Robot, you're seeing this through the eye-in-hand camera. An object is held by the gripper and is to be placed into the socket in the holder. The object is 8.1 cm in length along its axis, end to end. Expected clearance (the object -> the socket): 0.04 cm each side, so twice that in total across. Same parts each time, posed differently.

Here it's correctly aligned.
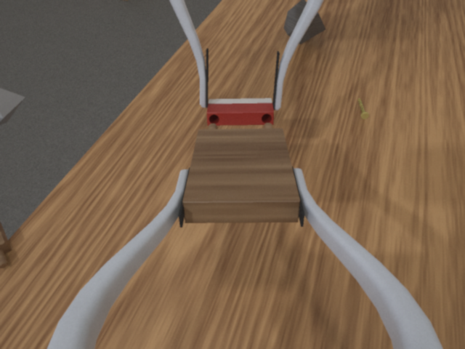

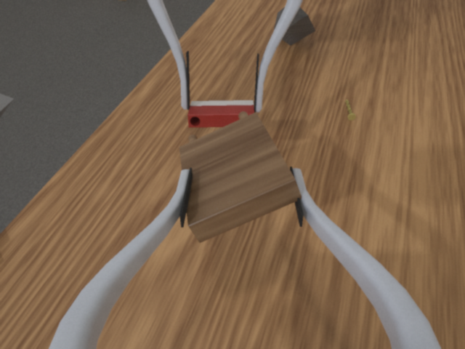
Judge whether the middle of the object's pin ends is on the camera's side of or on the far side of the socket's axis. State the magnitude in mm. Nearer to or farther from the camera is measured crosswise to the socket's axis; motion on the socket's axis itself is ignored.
camera's side, 1.9 mm
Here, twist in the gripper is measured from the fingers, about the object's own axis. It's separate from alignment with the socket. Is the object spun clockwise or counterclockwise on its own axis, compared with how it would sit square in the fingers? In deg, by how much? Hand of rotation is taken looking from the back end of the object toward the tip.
counterclockwise, 21°

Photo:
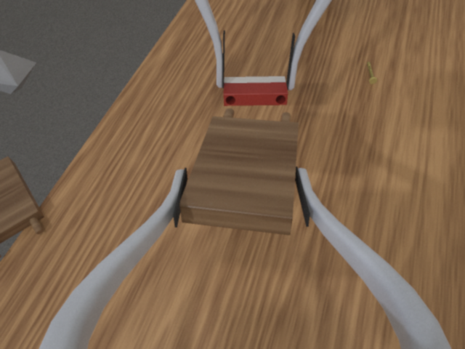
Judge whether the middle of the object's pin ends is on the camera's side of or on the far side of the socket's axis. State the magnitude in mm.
camera's side, 7.7 mm
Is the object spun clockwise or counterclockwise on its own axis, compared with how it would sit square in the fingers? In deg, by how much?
0°

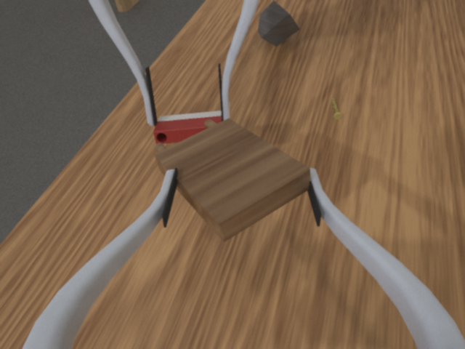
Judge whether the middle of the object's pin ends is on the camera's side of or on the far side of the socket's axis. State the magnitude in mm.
camera's side, 4.8 mm
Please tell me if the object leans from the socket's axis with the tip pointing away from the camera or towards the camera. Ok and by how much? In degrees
away, 13°
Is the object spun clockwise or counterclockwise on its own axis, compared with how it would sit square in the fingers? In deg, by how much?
counterclockwise, 12°

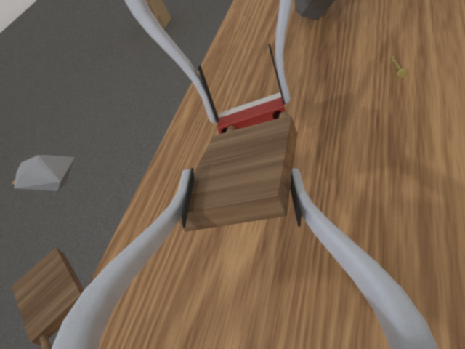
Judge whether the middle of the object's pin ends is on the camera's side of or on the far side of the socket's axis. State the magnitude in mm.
camera's side, 2.2 mm
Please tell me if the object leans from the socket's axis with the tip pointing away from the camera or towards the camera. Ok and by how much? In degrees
towards, 3°
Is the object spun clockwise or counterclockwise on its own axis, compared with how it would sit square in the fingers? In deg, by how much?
counterclockwise, 21°

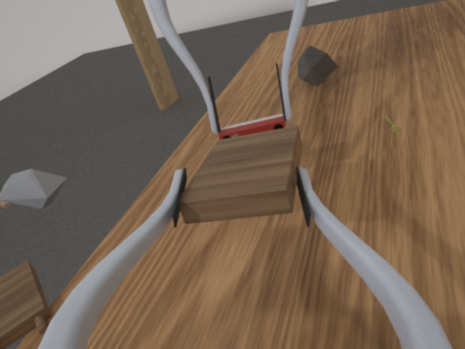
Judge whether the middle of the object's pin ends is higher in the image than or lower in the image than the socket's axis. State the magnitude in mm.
higher, 2.7 mm
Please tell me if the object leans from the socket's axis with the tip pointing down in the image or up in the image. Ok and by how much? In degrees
up, 9°
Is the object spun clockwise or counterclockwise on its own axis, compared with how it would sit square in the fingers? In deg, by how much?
counterclockwise, 15°

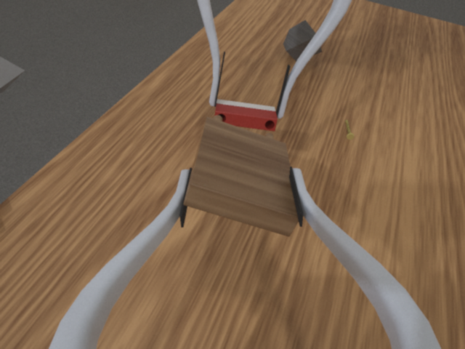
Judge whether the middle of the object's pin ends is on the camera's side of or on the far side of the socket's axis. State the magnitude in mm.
camera's side, 6.5 mm
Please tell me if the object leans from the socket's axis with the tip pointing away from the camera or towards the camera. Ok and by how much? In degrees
0°
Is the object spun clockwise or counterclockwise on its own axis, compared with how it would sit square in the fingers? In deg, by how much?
clockwise, 21°

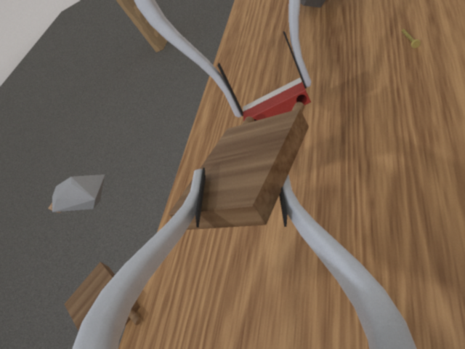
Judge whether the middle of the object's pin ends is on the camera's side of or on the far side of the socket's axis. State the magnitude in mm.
camera's side, 6.2 mm
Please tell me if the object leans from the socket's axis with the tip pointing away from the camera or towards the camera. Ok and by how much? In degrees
towards, 6°
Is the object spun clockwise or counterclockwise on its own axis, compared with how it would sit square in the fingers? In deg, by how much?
counterclockwise, 30°
